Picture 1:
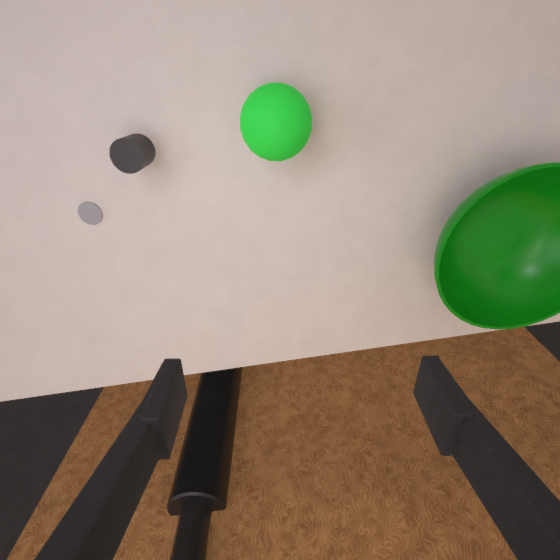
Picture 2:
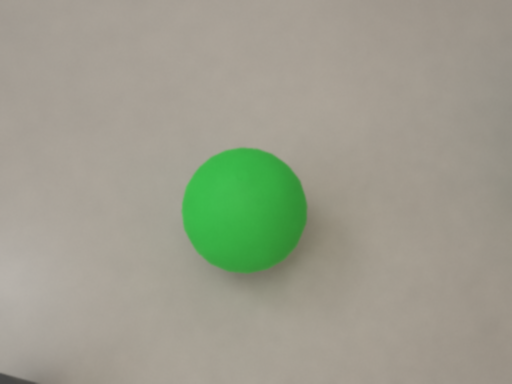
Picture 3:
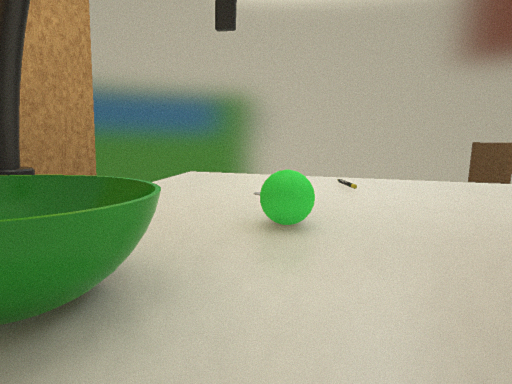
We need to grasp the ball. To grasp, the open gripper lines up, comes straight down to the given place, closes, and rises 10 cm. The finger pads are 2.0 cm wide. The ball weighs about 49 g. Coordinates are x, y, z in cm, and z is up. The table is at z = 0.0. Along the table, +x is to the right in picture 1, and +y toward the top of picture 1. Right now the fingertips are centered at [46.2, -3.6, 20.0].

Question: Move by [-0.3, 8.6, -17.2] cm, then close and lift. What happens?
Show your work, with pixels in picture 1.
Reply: Open fingertips: [217, 123] and [353, 122]
Their height above the table: 2.7 cm
Way in: clear.
The fingers overlap it by 2.6 cm from their tips.
Width at the pads: 5.3 cm
Once gripped, the pads press on it head-on.
Weight: about 49 g
Center of mass: [276, 123], 0.1 cm horizontally from the middle of where it's gripped
The pads can hold that.
Answer: It's held firmly, and lifts cleanly.

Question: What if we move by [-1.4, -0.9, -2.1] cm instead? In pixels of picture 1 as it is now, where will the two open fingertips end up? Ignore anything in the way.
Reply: [167, 360] and [370, 358]

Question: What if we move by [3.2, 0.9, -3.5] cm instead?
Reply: [261, 314] and [459, 312]
